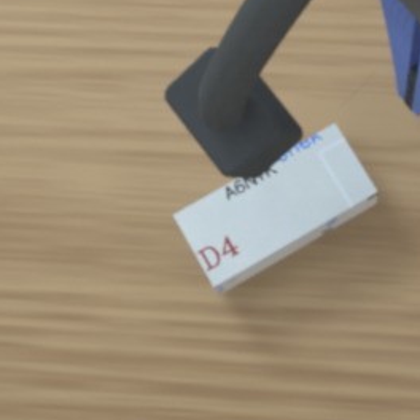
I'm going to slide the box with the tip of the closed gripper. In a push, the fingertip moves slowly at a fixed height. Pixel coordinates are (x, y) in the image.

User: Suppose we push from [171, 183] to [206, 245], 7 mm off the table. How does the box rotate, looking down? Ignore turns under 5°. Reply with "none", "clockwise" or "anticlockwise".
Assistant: anticlockwise
